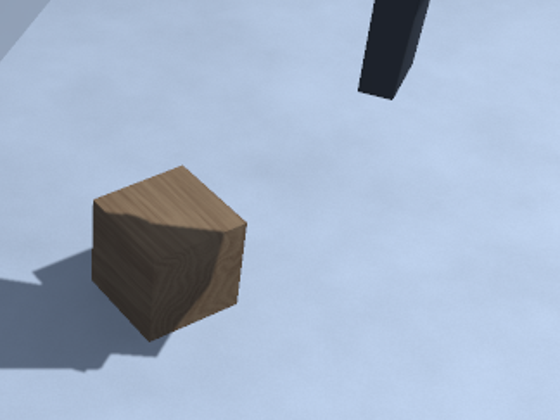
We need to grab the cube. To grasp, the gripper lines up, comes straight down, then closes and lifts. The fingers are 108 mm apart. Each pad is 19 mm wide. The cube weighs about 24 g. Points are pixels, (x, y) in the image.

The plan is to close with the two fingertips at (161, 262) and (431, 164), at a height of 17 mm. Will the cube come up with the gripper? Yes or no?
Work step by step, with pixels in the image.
Way in: a finger hits the cube at (179, 239).
Answer: No
